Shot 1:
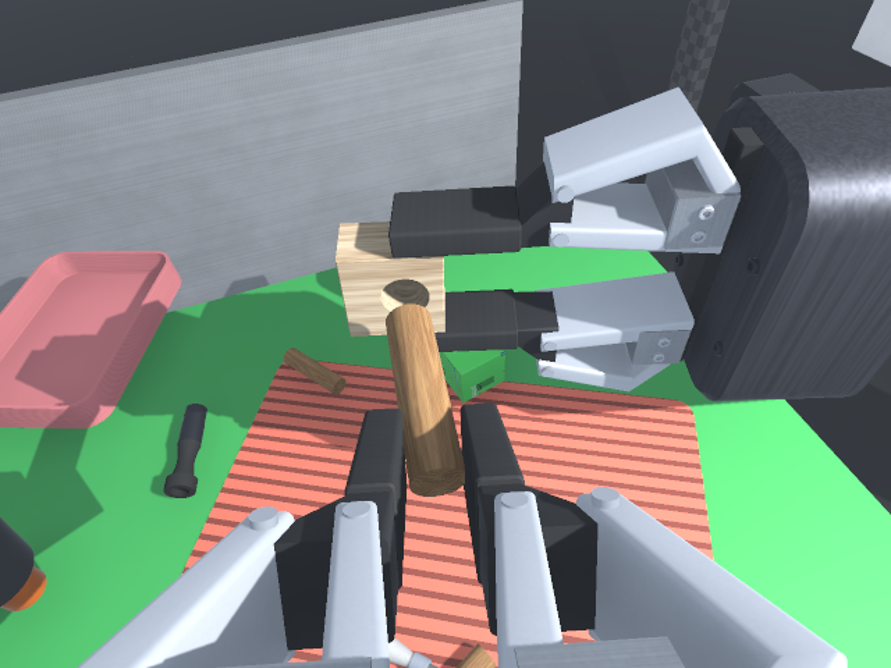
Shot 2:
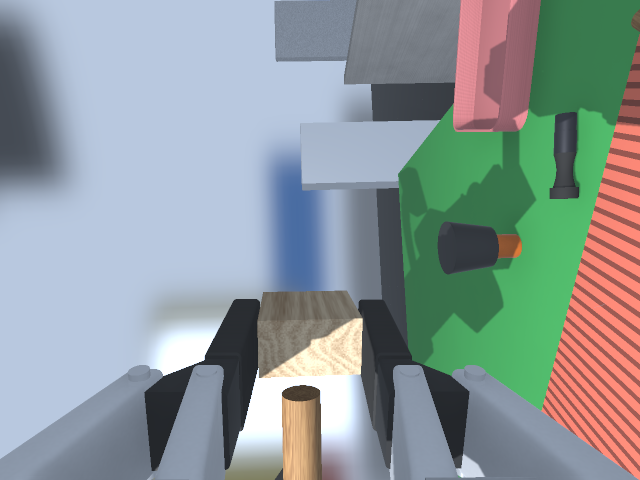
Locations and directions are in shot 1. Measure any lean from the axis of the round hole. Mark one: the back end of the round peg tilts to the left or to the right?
right

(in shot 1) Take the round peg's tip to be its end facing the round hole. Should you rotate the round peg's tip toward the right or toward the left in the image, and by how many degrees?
Toward the right, 7°

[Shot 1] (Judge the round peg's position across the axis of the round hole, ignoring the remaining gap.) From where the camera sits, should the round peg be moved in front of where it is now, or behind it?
behind

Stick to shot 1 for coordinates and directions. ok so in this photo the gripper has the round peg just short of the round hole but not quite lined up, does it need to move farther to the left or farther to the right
farther to the left

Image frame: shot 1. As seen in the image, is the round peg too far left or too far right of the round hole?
Too far right
